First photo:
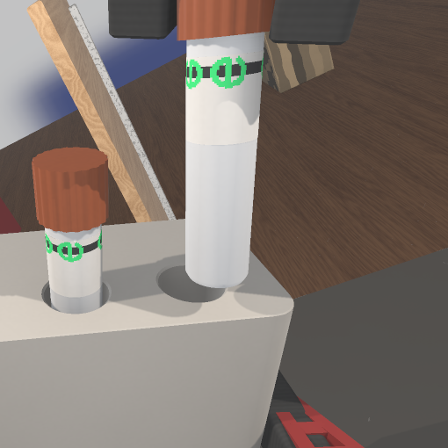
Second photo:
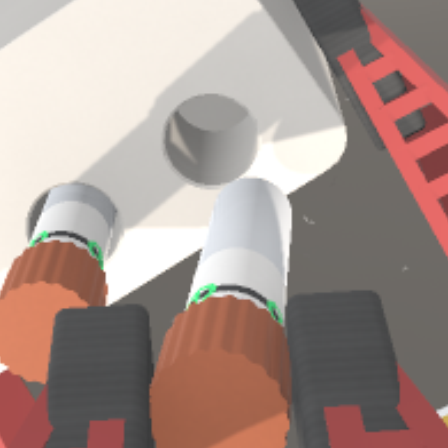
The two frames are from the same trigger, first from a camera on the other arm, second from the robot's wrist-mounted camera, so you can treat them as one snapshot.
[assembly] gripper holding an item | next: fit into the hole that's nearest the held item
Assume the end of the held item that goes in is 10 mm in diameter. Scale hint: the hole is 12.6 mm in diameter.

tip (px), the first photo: (215, 274)
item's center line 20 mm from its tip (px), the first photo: (220, 158)
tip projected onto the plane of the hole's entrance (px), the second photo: (251, 189)
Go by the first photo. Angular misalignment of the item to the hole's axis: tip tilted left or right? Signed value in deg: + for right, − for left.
4
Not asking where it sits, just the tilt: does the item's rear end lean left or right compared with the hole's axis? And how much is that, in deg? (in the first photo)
4° left
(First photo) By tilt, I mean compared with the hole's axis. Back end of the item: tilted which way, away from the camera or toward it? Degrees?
Away from the camera, 4°
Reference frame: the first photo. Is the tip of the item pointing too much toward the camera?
Yes
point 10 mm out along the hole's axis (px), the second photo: (210, 171)
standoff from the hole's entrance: 7.2 mm
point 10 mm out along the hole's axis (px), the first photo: (195, 236)
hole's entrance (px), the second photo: (211, 142)
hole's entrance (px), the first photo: (191, 281)
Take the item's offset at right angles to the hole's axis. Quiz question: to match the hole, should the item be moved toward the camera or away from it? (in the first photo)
Away from it
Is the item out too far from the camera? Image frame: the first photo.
No
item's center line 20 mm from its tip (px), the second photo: (241, 280)
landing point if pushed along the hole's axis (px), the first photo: (211, 308)
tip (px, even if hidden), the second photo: (253, 212)
